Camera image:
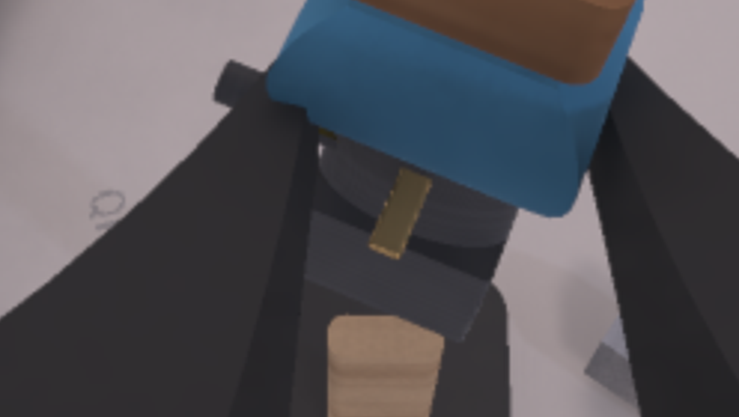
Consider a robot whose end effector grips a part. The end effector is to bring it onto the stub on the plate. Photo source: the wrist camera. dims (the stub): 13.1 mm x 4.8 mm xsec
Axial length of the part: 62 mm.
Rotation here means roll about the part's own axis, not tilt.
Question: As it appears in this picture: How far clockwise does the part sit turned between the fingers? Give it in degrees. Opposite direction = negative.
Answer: 21
